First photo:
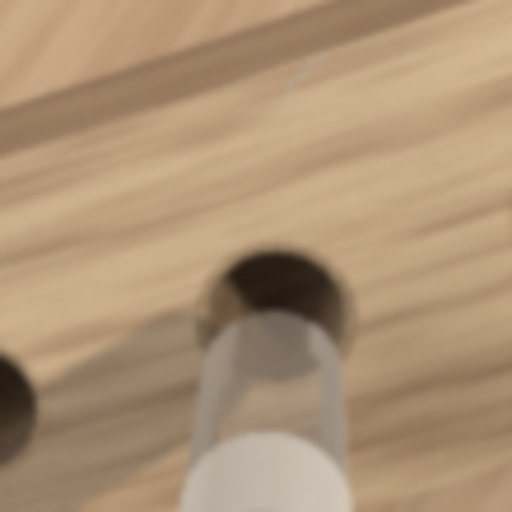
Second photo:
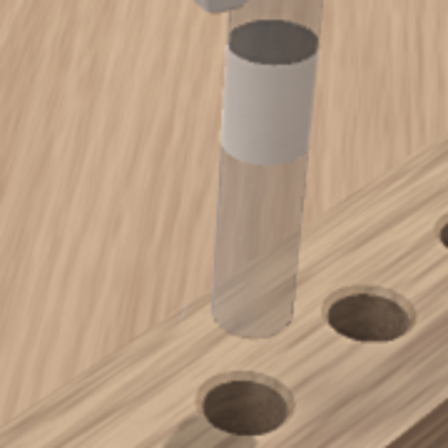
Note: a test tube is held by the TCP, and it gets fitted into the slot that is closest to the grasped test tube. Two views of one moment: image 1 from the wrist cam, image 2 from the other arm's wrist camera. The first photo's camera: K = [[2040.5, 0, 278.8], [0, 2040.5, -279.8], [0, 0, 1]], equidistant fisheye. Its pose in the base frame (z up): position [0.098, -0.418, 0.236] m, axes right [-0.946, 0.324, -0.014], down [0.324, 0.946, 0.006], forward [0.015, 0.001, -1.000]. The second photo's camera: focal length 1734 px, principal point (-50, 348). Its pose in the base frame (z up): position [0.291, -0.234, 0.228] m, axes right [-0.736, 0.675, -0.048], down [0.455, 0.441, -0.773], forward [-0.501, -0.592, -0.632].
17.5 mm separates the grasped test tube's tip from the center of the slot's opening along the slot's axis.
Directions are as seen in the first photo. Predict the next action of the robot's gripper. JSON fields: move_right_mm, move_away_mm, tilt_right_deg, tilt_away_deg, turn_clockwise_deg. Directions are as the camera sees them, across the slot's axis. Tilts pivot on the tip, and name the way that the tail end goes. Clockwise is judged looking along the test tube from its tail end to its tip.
{"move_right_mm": 0.0, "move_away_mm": 0.2, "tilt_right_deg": 0, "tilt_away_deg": 0, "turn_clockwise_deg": 0}
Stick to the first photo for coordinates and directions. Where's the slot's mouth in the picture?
(276, 319)
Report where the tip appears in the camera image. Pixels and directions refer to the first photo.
(273, 375)
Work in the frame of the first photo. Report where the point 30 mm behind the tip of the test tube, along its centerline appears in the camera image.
(266, 500)
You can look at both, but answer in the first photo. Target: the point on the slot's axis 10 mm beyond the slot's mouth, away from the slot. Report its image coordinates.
(274, 351)
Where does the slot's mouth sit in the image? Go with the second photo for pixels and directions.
(245, 402)
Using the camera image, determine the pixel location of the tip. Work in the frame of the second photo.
(251, 316)
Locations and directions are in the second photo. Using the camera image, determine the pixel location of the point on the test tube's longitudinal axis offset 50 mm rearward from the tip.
(274, 27)
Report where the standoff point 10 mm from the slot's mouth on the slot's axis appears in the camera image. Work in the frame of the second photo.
(249, 354)
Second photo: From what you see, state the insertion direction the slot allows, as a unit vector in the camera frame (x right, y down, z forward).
[0.05, 0.77, 0.63]
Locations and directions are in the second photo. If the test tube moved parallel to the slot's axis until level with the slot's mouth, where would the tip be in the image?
(244, 402)
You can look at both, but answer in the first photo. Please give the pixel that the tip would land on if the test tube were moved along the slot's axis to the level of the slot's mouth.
(276, 318)
